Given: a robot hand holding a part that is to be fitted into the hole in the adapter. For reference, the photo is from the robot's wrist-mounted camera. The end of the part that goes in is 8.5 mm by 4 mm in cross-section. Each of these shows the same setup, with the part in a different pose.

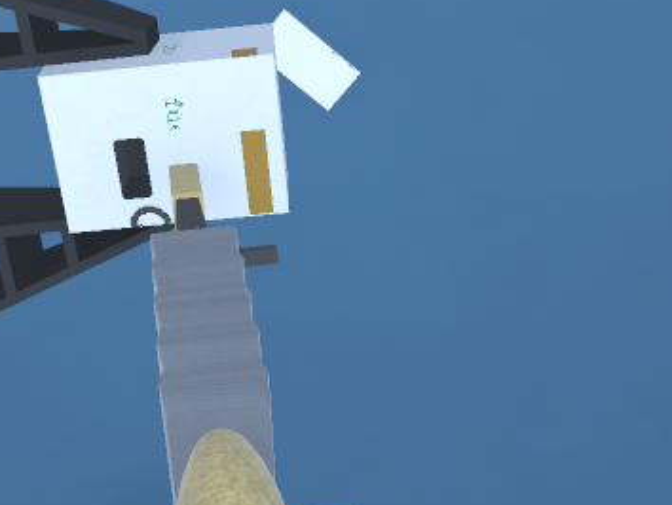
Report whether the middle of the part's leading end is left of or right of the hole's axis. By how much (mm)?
Right, 7.4 mm
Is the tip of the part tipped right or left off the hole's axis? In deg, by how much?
Left, 7°
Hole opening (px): [133, 169]
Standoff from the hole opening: 1.7 mm

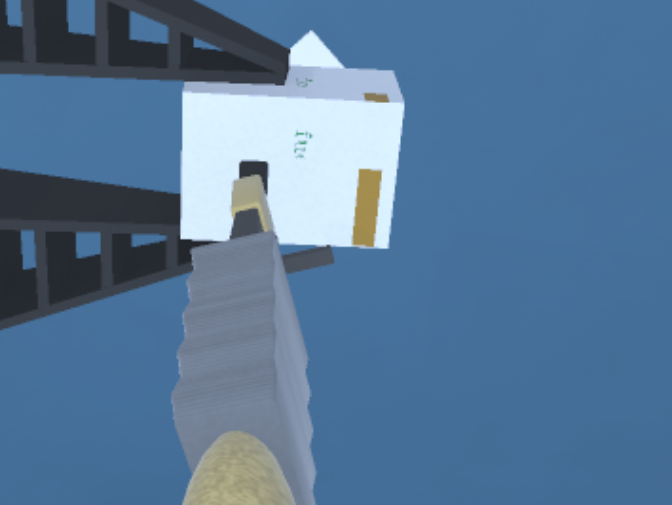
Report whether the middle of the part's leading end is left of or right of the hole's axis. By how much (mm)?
Right, 0.1 mm
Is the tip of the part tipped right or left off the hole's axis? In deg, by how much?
0°
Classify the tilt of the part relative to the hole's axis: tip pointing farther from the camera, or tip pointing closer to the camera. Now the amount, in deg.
0°
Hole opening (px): [252, 188]
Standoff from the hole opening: 8.9 mm

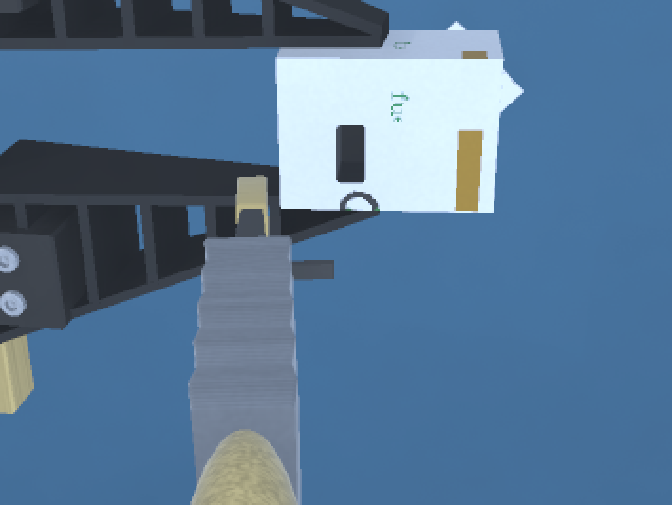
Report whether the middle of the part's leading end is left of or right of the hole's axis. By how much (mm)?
Left, 11.5 mm
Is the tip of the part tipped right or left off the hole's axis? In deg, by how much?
Left, 8°
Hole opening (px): [350, 154]
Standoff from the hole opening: 11.0 mm

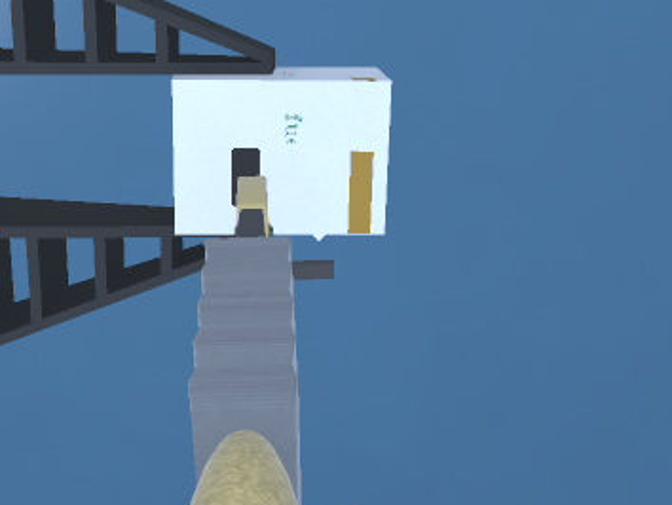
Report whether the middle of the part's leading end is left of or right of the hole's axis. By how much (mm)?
Right, 0.9 mm
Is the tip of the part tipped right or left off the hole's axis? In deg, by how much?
Right, 2°
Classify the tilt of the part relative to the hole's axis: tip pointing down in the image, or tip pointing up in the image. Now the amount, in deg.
Up, 10°
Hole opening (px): [245, 177]
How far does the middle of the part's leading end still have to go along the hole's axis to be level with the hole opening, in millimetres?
Can't tell exactly when looking along the axis: about 3 to 20 mm. A look from the side would settle it.

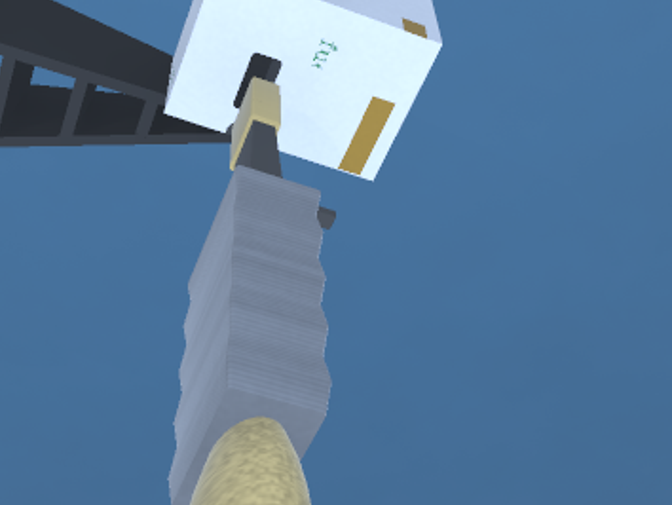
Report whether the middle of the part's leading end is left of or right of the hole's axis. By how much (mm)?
Left, 0.1 mm
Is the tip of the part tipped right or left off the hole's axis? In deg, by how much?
0°
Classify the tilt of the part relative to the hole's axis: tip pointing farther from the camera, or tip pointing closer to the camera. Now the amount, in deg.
0°
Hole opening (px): [257, 84]
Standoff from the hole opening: 4.6 mm

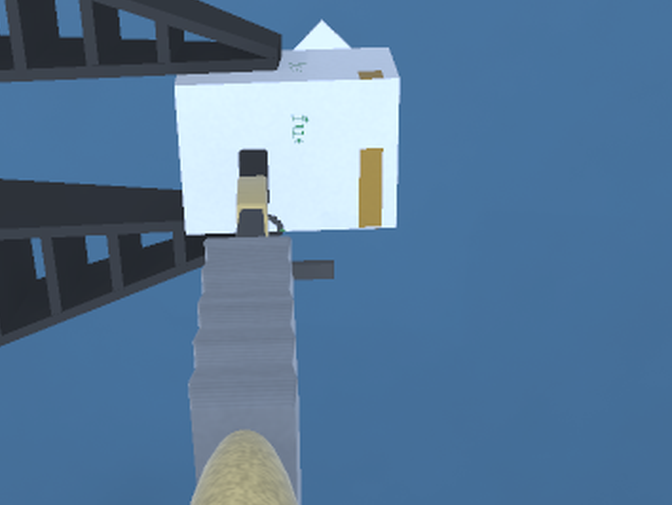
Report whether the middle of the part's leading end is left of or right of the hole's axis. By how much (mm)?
0.0 mm
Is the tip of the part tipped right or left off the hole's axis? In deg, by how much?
0°
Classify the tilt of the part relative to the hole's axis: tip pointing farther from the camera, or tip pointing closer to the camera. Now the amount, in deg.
0°
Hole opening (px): [253, 177]
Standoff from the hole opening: 7.9 mm
